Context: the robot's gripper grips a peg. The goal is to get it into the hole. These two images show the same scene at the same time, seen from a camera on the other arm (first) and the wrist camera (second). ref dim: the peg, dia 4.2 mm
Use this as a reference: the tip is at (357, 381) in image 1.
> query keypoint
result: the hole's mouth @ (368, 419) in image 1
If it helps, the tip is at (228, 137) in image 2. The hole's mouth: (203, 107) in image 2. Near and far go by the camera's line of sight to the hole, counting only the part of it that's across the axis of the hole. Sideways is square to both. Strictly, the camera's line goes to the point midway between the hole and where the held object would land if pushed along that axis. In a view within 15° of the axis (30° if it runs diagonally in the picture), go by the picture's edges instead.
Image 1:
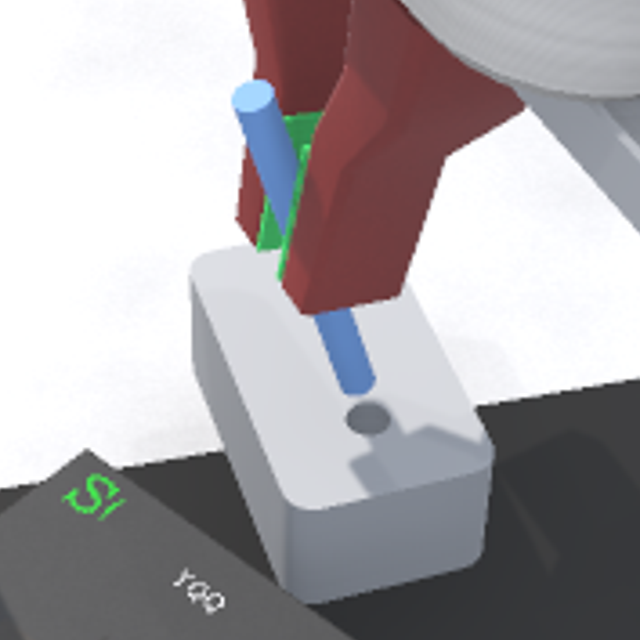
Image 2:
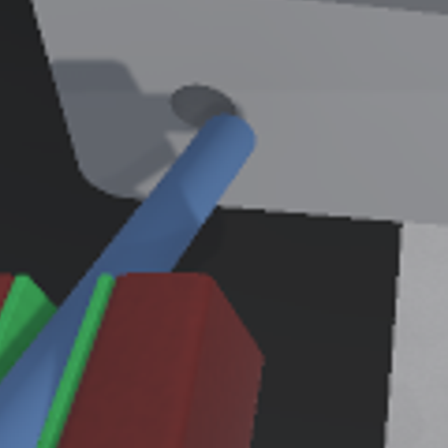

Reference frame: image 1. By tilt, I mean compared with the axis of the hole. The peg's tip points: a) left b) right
b
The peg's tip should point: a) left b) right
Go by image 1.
a
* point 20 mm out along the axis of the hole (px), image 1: (375, 291)
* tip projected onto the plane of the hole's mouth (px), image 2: (241, 108)
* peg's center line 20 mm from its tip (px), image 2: (115, 291)
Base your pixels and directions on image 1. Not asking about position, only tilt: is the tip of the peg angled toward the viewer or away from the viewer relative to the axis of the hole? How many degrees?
7.9° away
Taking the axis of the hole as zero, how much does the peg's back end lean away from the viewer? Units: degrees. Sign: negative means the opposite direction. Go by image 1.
-7.9
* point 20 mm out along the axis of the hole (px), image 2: (109, 312)
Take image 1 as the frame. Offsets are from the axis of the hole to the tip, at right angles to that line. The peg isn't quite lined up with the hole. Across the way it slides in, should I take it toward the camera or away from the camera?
toward
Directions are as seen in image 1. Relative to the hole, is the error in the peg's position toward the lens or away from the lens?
Away from the lens
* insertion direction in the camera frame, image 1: [0.00, 0.68, 0.73]
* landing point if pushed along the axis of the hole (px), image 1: (356, 401)
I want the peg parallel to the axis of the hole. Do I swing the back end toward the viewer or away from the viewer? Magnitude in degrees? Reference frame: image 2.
14.2° away
